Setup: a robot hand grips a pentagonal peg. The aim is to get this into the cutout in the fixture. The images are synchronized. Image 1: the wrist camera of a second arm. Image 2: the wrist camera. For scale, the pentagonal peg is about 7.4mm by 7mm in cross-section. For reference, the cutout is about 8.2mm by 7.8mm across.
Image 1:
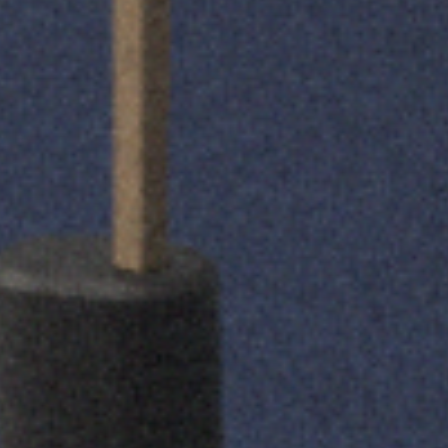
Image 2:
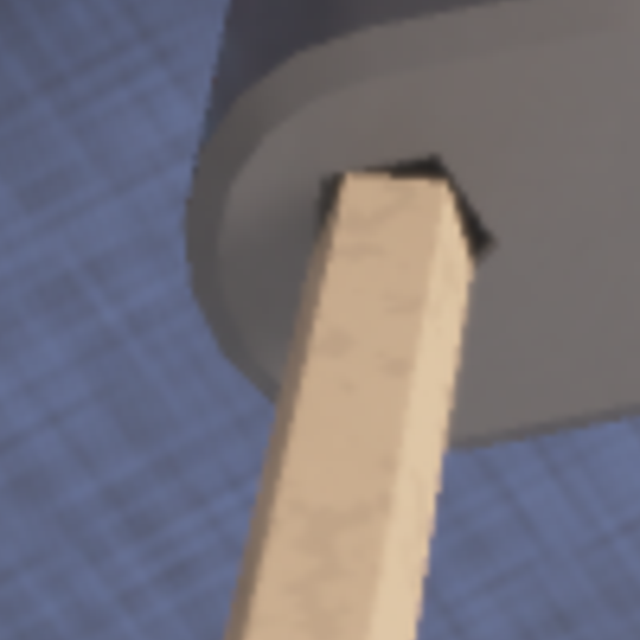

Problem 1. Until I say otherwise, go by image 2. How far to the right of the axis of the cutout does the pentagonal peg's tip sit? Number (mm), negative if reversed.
-0.2

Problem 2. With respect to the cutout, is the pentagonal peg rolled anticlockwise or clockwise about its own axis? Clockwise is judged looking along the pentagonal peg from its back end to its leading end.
Clockwise

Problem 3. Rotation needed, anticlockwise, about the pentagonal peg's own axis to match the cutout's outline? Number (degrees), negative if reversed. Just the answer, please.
17

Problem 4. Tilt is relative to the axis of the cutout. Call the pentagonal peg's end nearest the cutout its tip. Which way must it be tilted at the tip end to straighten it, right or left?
left

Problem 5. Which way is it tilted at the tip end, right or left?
right

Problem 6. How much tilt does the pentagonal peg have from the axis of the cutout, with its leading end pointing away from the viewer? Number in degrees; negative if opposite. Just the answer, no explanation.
-1
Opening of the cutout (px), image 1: (140, 265)
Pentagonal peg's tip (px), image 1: (140, 263)
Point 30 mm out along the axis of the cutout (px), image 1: (131, 54)
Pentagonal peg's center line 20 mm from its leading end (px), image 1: (141, 124)
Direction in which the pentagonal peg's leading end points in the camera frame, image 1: [-0.08, 0.93, 0.36]
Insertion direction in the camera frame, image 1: [-0.04, 0.93, 0.36]
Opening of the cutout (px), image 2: (397, 236)
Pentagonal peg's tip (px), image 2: (393, 237)
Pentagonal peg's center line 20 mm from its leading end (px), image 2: (350, 462)
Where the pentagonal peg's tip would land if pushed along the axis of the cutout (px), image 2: (393, 234)
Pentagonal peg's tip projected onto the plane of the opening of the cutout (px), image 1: (140, 265)
